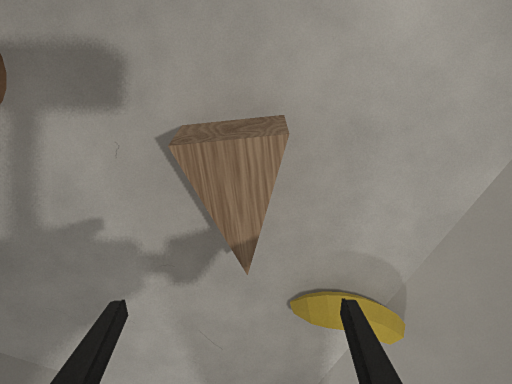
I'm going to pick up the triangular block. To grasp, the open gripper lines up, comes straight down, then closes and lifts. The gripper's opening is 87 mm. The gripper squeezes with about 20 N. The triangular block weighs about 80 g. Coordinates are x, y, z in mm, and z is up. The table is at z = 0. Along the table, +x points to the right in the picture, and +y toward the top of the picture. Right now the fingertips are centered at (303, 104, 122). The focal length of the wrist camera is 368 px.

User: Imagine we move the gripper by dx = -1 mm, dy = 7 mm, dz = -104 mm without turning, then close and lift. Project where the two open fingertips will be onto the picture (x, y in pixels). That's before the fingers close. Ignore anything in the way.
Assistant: (174, 184) and (307, 183)

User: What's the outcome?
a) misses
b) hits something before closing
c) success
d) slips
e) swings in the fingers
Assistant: c

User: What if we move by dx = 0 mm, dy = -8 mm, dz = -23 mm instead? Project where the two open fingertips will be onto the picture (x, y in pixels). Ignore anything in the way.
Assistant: (144, 286) and (328, 285)

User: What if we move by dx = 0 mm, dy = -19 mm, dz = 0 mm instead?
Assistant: (133, 340) and (336, 339)

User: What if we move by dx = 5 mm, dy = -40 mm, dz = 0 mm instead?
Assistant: (151, 373) and (342, 372)

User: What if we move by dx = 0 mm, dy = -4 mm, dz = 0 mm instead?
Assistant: (128, 315) and (339, 313)

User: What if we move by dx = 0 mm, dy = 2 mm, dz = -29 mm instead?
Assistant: (145, 260) and (328, 259)

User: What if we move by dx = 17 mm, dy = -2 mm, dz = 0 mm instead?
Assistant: (168, 311) and (380, 310)

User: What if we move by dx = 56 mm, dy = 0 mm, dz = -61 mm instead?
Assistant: (263, 228) and (419, 227)
